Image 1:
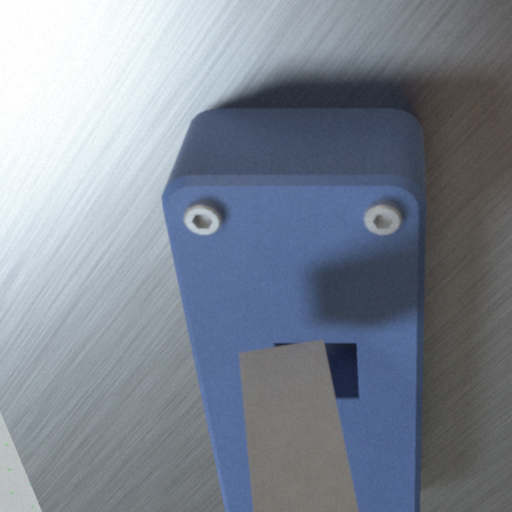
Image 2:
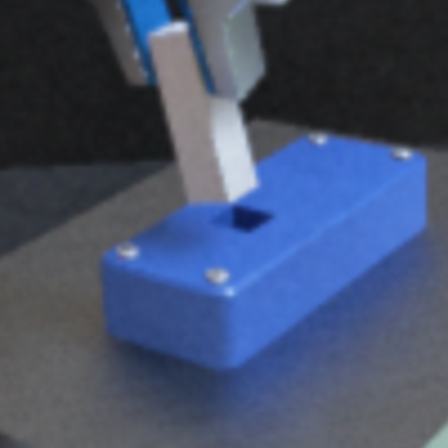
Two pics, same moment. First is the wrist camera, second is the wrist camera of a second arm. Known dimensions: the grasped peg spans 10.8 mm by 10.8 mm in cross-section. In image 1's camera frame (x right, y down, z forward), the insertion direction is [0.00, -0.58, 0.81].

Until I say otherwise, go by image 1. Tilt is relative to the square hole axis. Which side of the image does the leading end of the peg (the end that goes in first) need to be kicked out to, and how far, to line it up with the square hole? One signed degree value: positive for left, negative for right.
-12.5°
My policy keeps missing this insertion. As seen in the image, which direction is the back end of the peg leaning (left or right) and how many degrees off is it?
Right, 12.5 degrees
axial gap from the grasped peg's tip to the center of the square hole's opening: 10.0 mm
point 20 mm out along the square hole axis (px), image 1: [305, 490]
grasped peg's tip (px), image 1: [284, 373]
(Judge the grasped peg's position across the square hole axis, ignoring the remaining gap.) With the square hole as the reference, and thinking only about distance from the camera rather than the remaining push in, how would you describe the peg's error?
Closer to the camera than the target
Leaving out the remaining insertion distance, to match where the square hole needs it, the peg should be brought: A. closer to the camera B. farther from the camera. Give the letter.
B
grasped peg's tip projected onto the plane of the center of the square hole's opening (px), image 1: [292, 319]
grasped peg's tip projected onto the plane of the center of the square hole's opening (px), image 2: [225, 237]
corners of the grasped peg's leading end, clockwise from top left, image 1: [238, 351], [323, 337], [327, 394], [247, 407]
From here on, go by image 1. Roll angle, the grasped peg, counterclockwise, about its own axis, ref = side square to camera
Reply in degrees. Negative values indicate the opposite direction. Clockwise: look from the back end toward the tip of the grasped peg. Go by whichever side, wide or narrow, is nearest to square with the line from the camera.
-1.2
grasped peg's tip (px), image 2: [223, 195]
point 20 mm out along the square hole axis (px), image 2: [237, 134]
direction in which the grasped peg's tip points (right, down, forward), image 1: [-0.22, -0.56, 0.80]
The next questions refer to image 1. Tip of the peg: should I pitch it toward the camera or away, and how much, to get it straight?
Toward, 2.2°
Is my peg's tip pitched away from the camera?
Yes.
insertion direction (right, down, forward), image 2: [0.10, 0.96, 0.27]
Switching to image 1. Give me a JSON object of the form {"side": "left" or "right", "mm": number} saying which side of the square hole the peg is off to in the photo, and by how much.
{"side": "left", "mm": 4.6}
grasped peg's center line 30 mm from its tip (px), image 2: [190, 63]
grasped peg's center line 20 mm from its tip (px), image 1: [304, 505]
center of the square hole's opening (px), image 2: [240, 218]
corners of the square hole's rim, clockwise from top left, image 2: [204, 221], [233, 204], [277, 214], [249, 232]
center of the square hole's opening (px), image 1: [318, 372]
